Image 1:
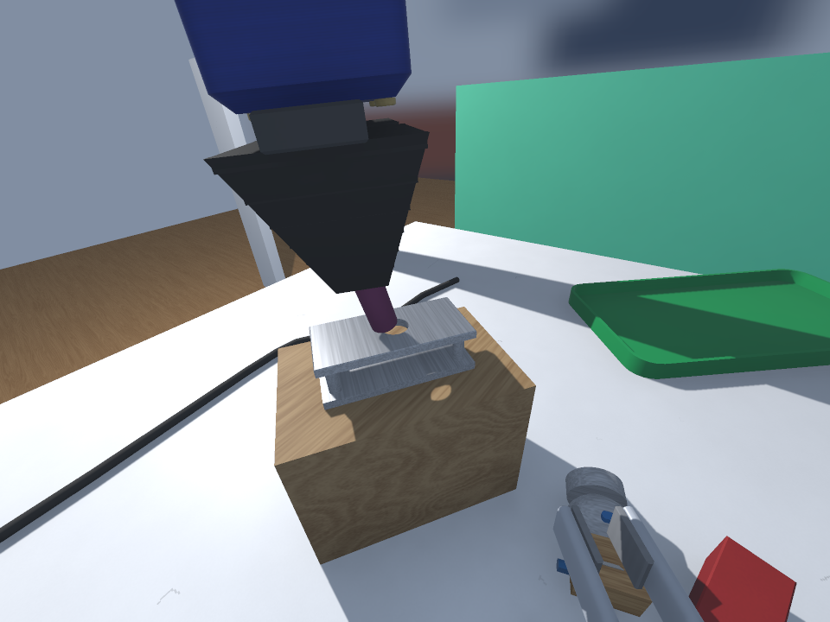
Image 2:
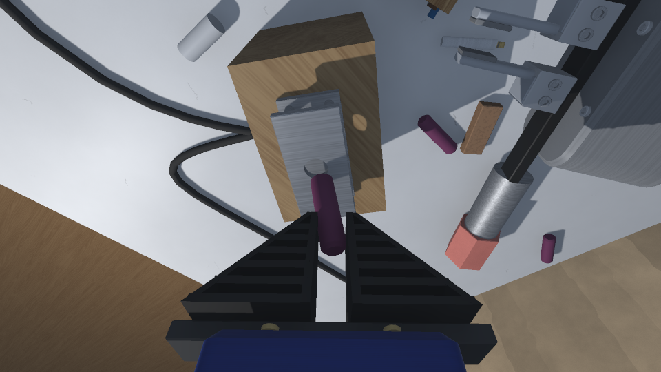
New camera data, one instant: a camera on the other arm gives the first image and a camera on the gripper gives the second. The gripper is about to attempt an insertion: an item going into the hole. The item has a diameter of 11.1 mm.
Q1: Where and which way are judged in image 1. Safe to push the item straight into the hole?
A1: No. Swing the item's back end 11 degrees right and 10 degrees away from the camera, pivoting on its leading end. Move the item 4 mm right and 3 mm away from the camera. Then push it straight in.
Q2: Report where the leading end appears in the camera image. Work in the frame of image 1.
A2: x=385, y=325
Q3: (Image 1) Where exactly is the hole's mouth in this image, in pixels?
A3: x=394, y=326
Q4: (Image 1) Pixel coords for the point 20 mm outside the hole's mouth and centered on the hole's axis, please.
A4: x=390, y=284
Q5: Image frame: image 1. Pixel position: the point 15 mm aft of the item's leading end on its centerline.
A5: x=374, y=298
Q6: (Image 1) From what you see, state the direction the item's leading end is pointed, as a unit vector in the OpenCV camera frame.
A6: [0.22, 0.71, 0.68]
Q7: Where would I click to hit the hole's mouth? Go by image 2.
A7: x=316, y=169
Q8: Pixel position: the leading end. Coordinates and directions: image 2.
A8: x=321, y=178
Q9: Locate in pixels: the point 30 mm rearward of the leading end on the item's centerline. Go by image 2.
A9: x=330, y=230
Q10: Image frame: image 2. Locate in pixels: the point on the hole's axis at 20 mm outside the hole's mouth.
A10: x=314, y=195
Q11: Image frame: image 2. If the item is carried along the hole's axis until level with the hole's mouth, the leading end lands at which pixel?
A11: x=321, y=175
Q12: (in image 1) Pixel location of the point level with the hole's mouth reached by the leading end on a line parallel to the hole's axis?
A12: x=386, y=330
